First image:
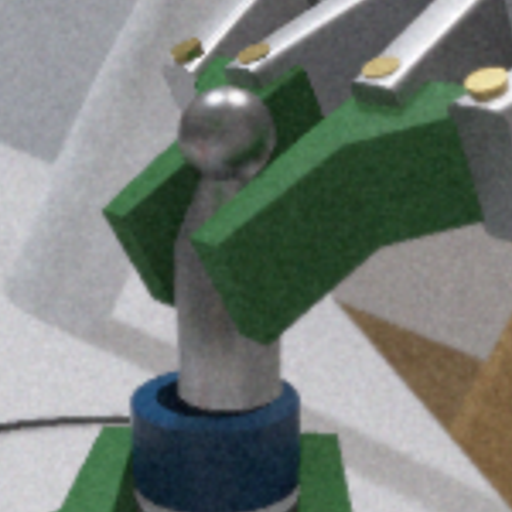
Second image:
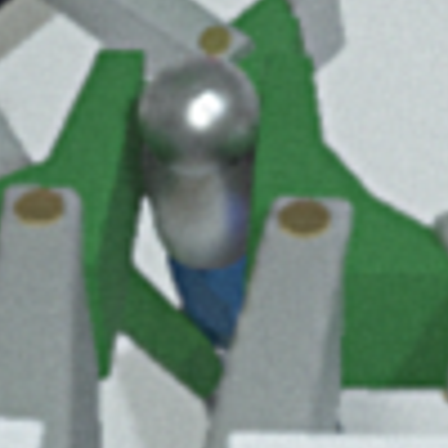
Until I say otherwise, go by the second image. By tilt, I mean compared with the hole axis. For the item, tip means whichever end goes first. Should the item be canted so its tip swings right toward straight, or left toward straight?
Right
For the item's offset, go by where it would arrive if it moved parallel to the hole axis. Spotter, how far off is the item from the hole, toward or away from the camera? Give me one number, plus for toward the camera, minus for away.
-3.5 mm
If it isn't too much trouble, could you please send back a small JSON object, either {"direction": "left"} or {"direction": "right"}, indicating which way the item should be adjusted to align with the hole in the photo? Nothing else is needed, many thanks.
{"direction": "right"}
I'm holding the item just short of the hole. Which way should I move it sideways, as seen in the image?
Right.
